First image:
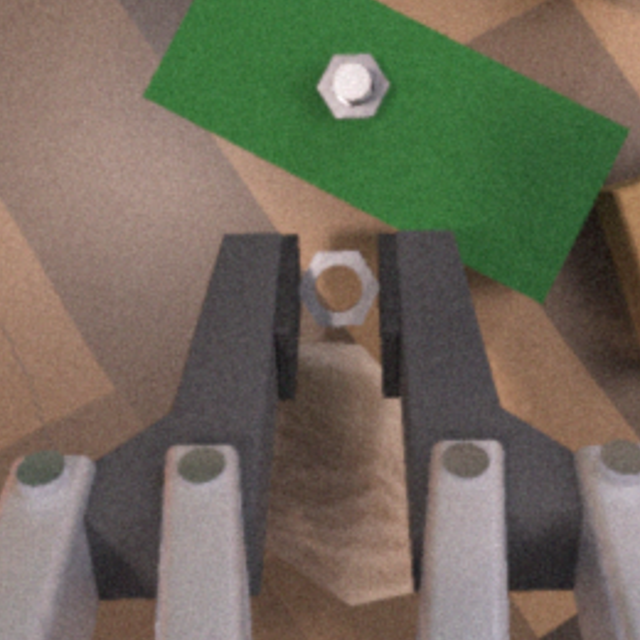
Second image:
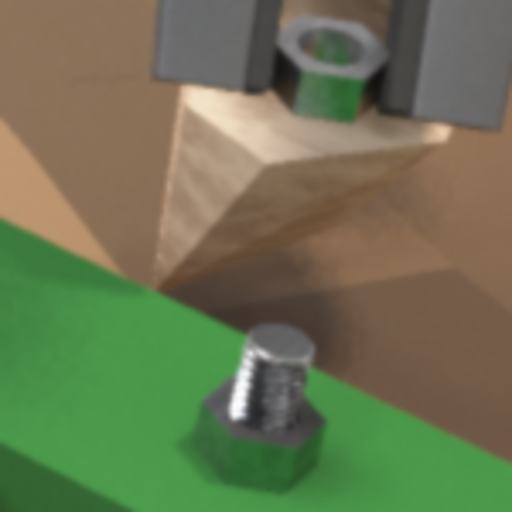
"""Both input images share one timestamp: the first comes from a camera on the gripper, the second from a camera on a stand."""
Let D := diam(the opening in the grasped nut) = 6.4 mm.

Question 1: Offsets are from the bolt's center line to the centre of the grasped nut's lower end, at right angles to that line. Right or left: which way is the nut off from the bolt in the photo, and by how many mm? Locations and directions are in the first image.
Left, 1.4 mm
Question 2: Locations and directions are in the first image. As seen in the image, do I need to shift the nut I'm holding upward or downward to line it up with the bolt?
upward
